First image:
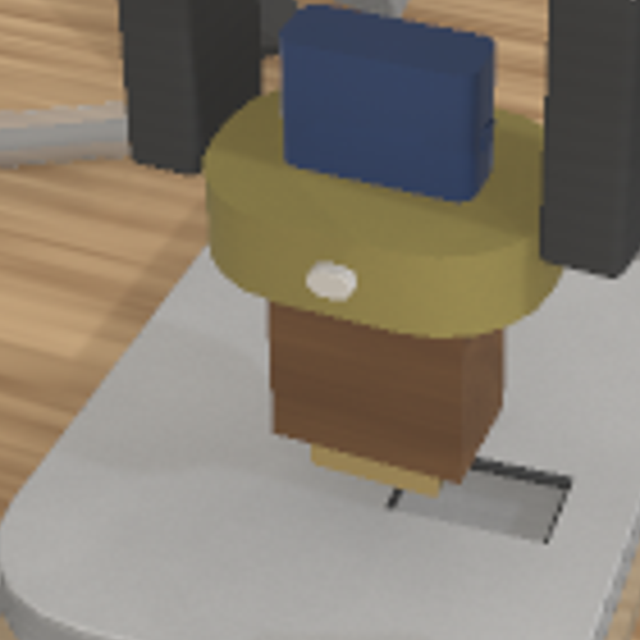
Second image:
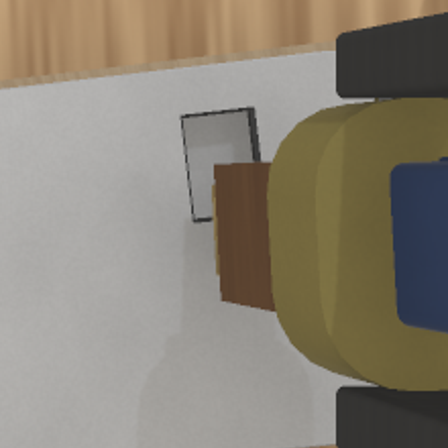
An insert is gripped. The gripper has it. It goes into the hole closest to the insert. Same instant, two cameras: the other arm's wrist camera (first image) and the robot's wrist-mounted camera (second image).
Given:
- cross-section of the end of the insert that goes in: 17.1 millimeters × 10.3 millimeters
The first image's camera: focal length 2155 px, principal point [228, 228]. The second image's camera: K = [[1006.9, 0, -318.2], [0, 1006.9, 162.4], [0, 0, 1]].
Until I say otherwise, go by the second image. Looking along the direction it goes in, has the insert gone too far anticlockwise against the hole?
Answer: No

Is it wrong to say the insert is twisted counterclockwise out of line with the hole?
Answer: Yes

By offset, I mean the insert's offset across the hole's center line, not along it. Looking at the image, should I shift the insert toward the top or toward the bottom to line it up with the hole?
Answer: Shift it toward the top of the image.

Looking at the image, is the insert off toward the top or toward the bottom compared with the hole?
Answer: It's off toward the bottom of the image.

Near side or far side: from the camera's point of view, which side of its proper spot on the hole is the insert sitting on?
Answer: Far side

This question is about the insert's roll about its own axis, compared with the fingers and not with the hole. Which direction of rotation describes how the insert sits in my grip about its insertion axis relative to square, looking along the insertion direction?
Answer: Counterclockwise

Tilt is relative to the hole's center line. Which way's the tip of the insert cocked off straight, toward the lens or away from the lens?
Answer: Toward

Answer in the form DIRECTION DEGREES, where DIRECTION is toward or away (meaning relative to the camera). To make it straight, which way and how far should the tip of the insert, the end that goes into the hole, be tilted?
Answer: away 5

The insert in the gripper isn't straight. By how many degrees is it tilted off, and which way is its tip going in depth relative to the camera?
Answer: 5°, tip toward the camera
